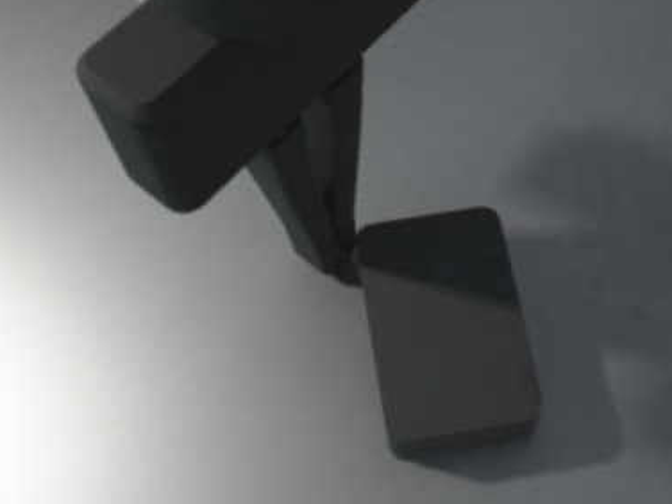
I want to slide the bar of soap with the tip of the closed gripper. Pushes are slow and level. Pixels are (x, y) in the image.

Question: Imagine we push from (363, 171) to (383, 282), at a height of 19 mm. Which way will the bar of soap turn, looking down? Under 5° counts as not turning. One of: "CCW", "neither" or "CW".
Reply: CCW
